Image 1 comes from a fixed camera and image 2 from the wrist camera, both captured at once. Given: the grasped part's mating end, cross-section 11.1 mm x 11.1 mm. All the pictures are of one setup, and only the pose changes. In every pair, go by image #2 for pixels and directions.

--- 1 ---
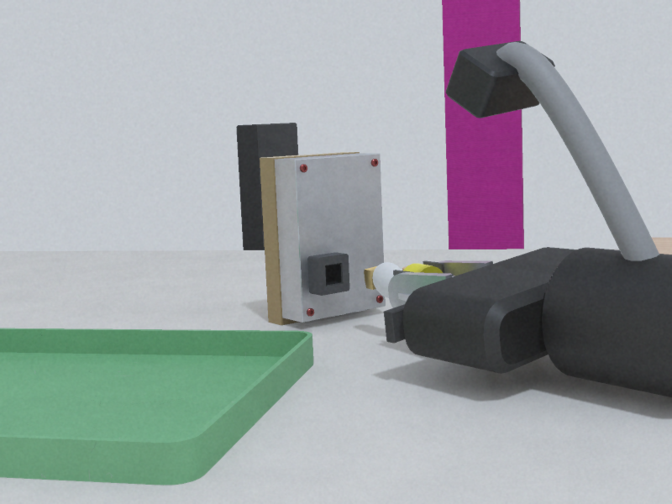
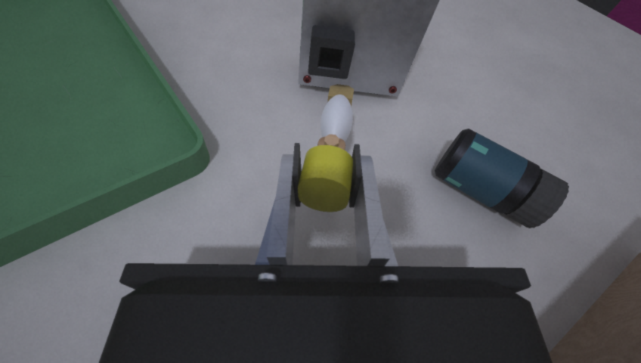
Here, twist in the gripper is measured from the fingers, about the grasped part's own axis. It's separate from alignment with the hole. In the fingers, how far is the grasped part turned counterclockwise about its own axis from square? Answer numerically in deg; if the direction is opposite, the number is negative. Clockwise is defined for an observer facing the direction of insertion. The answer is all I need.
0

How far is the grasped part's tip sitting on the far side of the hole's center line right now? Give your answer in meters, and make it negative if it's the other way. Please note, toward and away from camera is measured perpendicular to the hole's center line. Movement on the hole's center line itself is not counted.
0.000

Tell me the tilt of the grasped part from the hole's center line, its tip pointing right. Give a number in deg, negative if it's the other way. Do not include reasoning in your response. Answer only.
+7

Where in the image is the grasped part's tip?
(342, 89)

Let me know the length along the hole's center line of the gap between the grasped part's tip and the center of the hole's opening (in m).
0.024 m

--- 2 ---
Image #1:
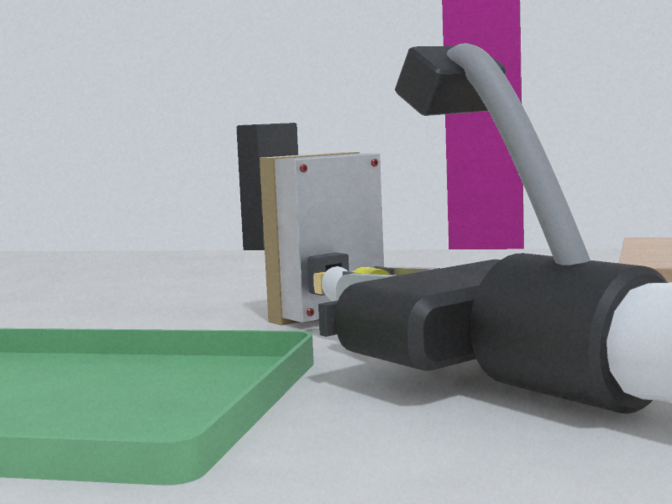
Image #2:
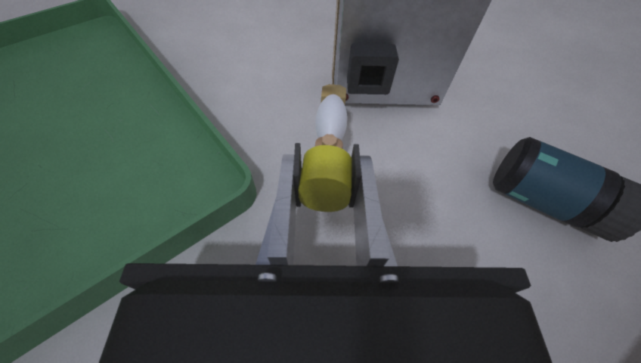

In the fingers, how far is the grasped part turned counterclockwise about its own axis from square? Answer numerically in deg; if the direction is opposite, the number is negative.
0

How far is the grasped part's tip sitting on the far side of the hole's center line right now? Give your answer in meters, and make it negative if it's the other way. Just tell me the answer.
-0.003

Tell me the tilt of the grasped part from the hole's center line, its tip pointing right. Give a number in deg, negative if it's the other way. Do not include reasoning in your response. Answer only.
+4

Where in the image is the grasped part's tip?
(334, 89)

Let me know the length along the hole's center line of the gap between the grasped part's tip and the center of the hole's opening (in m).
0.010 m

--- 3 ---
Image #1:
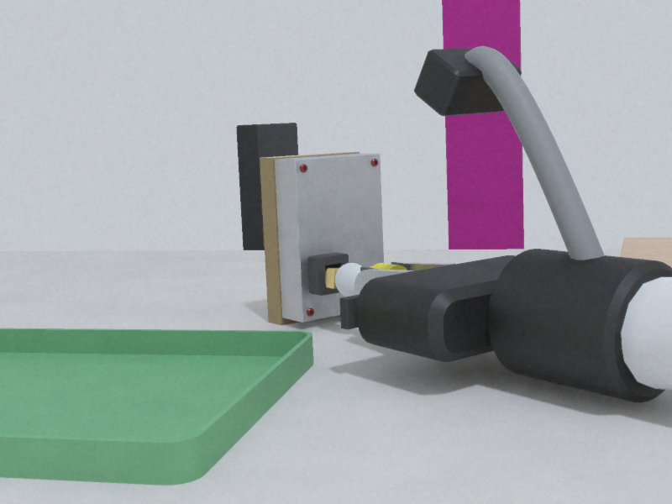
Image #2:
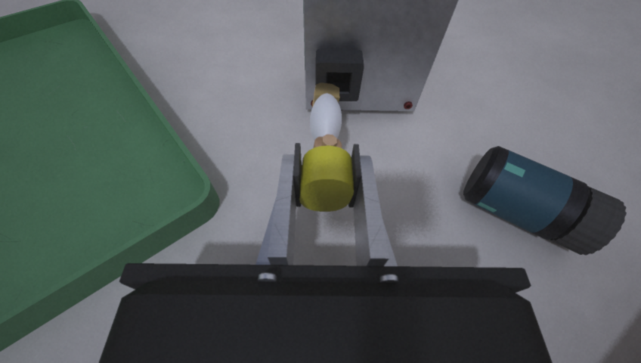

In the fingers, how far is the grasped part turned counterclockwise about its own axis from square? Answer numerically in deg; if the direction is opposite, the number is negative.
-7

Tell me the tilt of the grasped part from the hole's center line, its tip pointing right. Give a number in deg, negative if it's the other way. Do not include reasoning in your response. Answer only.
0

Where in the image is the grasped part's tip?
(325, 87)

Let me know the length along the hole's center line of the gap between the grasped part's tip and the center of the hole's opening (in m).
0.003 m

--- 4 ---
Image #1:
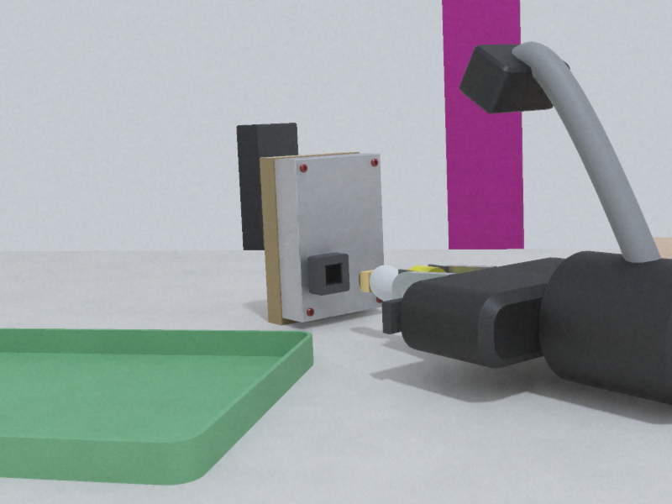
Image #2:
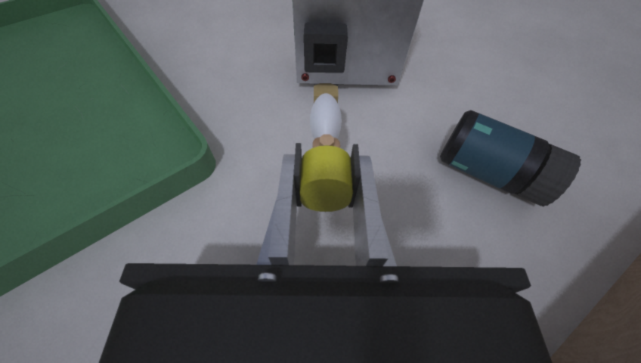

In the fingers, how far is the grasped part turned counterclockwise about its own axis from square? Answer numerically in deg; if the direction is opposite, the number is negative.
0

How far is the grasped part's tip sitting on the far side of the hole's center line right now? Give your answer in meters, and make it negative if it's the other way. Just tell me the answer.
0.000

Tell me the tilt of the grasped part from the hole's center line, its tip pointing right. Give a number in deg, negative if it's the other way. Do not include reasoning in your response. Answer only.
0

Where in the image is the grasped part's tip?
(325, 87)

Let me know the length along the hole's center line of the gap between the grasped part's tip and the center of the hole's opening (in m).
0.027 m

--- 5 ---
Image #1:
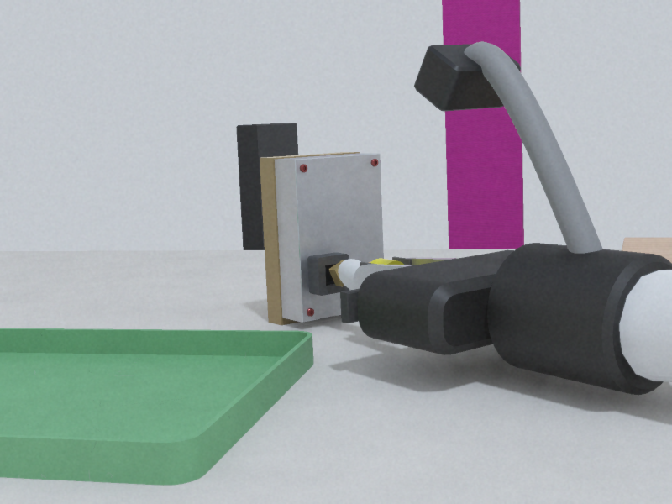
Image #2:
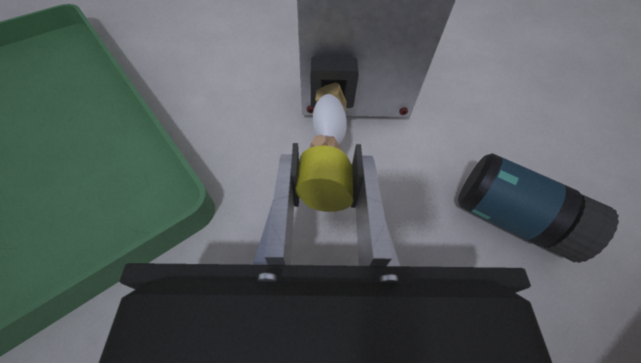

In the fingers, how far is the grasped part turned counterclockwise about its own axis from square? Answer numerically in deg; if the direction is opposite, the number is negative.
+24

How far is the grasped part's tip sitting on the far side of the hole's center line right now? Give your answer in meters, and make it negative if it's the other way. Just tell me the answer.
-0.002

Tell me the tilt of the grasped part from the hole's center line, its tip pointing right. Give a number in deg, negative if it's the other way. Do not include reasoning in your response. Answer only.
+4

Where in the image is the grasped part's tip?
(332, 88)

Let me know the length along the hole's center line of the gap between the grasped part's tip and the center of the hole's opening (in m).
0.001 m

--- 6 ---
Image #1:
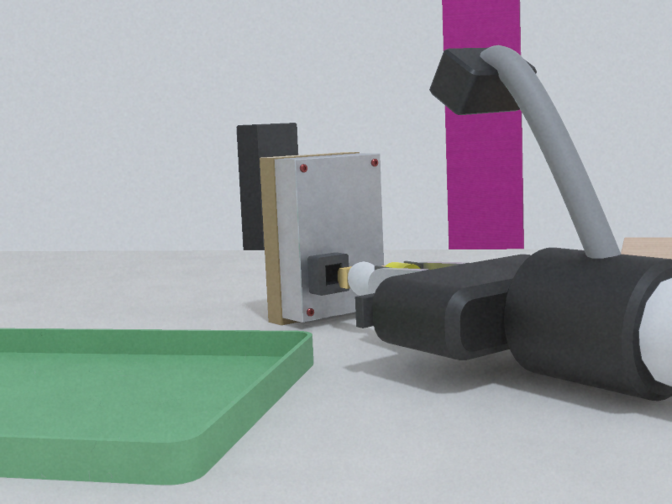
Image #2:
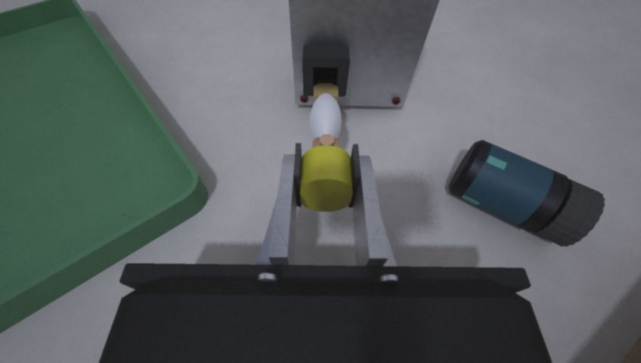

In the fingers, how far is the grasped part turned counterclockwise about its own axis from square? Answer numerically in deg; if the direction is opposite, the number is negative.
0

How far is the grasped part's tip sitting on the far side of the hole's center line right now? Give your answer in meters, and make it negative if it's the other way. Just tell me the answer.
0.000

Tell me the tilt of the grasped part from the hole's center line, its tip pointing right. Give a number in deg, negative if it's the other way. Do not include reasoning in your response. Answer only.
0

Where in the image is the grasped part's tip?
(325, 87)

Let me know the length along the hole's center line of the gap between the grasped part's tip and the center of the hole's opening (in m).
0.007 m
